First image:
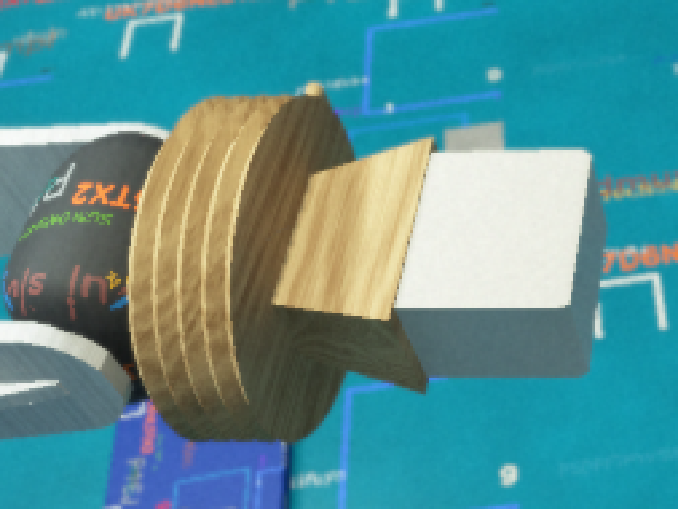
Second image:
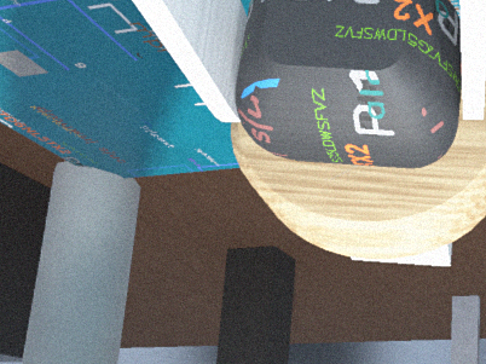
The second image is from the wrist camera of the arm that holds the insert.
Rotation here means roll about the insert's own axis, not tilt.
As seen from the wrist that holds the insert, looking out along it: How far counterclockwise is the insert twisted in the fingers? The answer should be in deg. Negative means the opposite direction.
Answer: -5
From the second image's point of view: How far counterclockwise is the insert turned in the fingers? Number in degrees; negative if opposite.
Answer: -5
